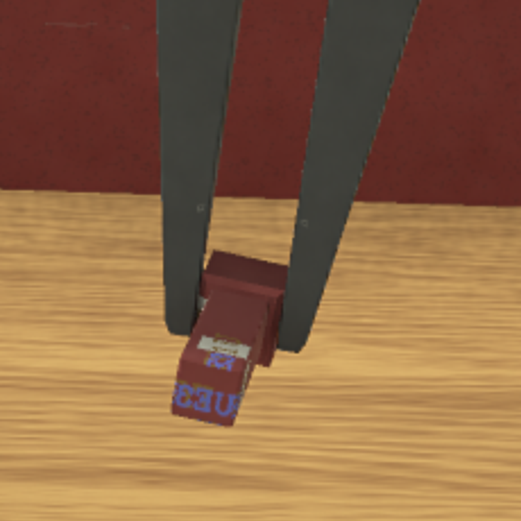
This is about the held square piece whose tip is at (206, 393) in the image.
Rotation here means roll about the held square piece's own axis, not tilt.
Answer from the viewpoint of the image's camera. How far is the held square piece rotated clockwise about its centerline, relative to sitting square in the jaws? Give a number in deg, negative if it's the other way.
+3.4
